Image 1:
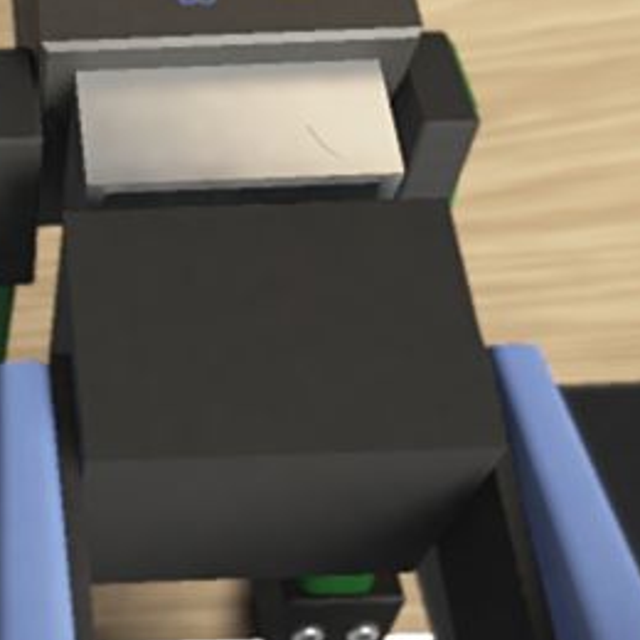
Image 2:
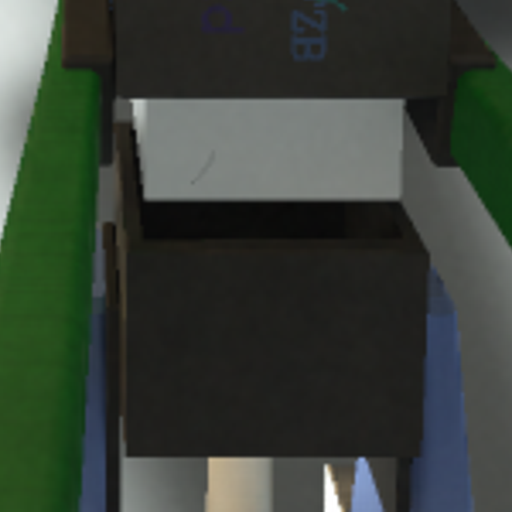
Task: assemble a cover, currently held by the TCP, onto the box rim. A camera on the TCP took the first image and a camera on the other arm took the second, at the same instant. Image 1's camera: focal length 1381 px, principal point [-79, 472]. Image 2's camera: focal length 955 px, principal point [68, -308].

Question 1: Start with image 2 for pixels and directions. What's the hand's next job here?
It's lined up and straight, so guide it straight on.

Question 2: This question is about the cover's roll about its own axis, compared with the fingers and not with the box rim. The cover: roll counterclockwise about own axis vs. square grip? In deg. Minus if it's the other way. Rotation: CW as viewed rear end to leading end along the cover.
0

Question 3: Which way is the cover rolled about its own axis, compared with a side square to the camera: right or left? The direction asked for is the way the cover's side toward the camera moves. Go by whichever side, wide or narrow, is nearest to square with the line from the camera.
right
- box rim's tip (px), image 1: [225, 248]
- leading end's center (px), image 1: [228, 287]
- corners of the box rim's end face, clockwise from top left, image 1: [87, 184], [404, 172], [345, 304], [70, 314]
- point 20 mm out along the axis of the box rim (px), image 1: [253, 434]
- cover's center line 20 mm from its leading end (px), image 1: [257, 479]
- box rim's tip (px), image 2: [253, 144]
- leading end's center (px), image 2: [254, 178]
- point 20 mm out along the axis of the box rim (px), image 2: [250, 298]
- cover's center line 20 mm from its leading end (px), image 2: [251, 332]
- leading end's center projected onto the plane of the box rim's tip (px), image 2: [255, 143]
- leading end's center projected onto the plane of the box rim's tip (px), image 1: [223, 248]
